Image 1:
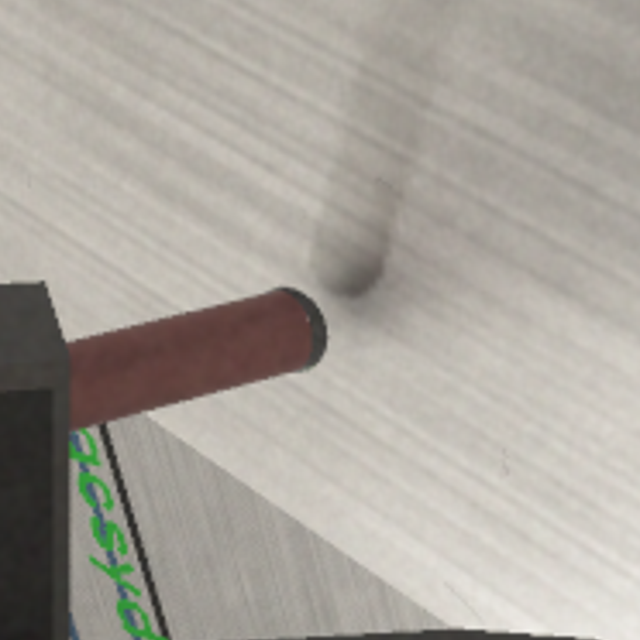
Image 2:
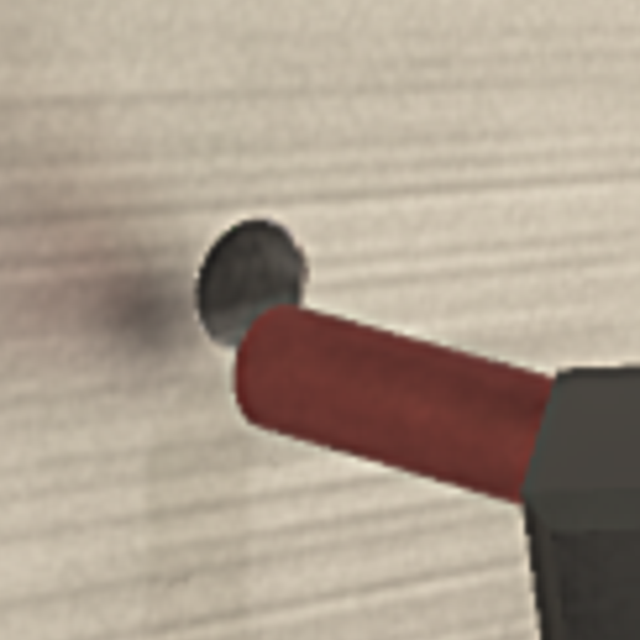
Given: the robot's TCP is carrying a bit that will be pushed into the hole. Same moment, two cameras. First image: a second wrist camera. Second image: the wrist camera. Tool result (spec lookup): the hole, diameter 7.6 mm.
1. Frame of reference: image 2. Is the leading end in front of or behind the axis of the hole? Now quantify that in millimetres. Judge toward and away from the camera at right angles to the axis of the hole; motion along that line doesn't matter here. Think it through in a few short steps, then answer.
Image 2: leading end at (268, 364), hole at (252, 286)
Image 1: leading end at (288, 330), hole at (290, 329)
Let g be the gap along the axis, d the offset away from image 2's camera, and s the offset downward in image 2
s ≈ 3.8 mm
In image 2 it looks 2.2 mm out along the axis: 0.66 g + 0.75 d - 0.01 s = 2.2
In image 1 it looks 0.0 mm across the axis (down is positive): -0.94 d - 0.33 s = 0.0
Solving: g = 4.9 mm, d = -1.3 mm
Final answer: In front, 1.3 mm
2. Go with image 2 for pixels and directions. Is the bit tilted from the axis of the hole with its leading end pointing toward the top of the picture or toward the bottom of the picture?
Down
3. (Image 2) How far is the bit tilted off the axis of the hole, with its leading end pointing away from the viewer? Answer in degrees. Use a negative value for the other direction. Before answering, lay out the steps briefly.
If it were straight, the bit would be seen about 42° from end-on
It's seen about 51° from end-on
Its rear end leans 51 - 42 = 9° away from the viewer, so its leading end points toward the viewer
Final answer: -9
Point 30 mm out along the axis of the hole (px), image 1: (62, 429)
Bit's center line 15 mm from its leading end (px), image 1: (154, 364)
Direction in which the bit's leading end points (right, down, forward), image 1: [0.85, -0.22, 0.48]
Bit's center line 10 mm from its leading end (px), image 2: (408, 404)
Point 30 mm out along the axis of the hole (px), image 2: (620, 420)
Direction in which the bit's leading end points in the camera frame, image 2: [-0.87, -0.25, 0.41]
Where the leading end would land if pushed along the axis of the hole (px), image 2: (212, 342)
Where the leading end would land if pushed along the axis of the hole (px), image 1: (323, 315)
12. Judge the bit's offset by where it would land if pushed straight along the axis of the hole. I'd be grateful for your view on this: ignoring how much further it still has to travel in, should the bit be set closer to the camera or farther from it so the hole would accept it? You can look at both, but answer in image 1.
farther
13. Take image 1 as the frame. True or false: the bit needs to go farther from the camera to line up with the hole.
True
